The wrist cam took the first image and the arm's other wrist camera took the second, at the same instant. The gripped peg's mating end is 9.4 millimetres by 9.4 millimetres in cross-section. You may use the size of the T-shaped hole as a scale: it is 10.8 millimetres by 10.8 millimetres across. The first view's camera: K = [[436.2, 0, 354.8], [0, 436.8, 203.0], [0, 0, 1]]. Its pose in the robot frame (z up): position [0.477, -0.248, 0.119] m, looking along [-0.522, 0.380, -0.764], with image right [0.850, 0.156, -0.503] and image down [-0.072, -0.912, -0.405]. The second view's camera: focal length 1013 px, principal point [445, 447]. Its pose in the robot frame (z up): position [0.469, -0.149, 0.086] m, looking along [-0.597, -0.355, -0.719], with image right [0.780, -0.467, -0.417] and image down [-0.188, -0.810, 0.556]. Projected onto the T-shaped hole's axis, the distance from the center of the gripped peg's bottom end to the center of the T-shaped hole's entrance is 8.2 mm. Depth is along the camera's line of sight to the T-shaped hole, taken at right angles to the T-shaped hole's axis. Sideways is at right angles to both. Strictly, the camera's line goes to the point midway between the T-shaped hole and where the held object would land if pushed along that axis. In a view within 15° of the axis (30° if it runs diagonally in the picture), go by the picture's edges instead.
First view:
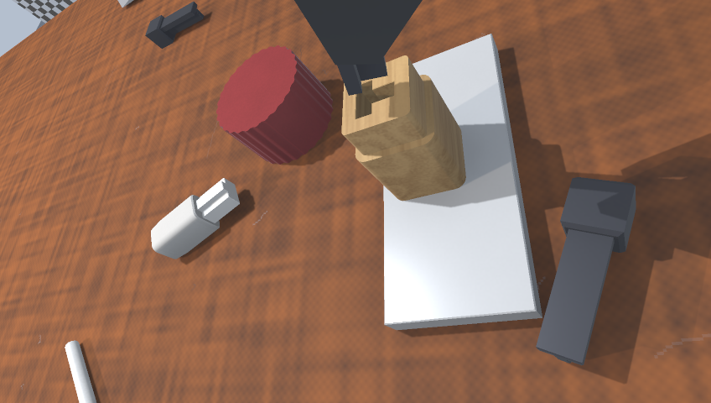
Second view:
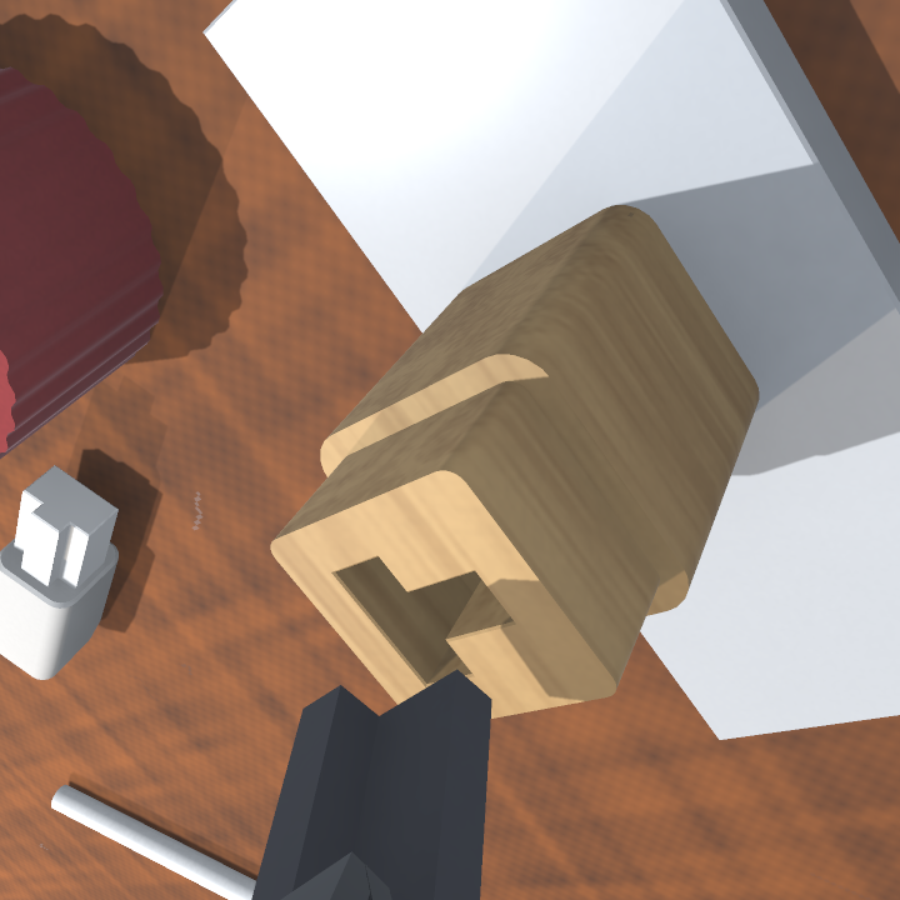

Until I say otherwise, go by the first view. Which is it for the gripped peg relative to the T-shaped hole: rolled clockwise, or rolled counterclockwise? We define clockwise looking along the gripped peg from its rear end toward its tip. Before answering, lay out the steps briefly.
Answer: Across its tip, its midline runs from [347, 79] to [387, 71]
Matched to the T-shaped hole, that would run from [347, 77] to [387, 72]
So it's rolled about 4° counterclockwise
=> Counterclockwise
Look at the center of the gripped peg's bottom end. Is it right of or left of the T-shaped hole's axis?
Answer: Right
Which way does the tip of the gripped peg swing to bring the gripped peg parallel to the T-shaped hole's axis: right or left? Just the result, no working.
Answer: Right
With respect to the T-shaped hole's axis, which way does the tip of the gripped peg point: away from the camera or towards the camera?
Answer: Away
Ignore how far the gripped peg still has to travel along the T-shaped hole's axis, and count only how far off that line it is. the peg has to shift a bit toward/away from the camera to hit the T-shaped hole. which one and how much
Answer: away, 2.2 mm
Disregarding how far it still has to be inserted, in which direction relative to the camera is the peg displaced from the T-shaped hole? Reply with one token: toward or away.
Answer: toward
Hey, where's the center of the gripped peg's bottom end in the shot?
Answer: [366, 75]
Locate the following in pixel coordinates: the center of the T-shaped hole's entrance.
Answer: [374, 95]
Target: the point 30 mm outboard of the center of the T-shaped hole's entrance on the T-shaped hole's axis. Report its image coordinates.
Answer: [303, 4]
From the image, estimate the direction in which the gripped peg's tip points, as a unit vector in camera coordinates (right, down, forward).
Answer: [0.20, 0.32, 0.93]
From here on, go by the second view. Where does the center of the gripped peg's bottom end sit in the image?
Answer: [415, 715]
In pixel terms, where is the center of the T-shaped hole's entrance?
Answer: [434, 615]
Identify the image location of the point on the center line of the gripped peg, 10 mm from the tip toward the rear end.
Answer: [394, 863]
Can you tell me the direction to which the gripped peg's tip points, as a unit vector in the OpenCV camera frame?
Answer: [0.08, -0.53, 0.84]
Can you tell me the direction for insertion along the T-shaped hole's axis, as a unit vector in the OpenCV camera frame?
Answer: [0.42, -0.56, 0.72]
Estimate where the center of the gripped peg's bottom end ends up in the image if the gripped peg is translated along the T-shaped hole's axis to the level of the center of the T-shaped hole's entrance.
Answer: [470, 622]
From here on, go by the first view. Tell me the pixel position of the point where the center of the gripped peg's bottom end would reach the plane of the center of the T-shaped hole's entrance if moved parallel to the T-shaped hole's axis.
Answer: [383, 96]
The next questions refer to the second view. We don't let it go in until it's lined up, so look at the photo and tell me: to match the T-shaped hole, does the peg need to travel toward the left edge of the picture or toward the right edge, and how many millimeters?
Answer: Toward the left edge, 2.2 mm
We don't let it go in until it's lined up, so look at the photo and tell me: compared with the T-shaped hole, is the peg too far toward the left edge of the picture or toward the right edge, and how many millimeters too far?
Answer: Toward the right edge, 2.2 mm
